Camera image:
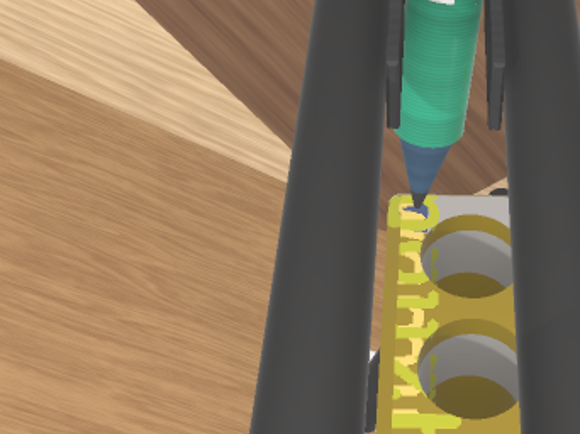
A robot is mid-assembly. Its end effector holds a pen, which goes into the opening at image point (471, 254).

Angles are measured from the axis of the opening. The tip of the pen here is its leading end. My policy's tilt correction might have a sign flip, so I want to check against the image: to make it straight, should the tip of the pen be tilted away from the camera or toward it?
The tip should be tilted away from the camera.
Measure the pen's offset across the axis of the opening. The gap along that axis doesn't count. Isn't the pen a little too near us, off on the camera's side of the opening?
Yes
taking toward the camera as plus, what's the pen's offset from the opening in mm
+9 mm
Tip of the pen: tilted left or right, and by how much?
Left by 5°
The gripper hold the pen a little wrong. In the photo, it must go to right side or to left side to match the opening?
Right side
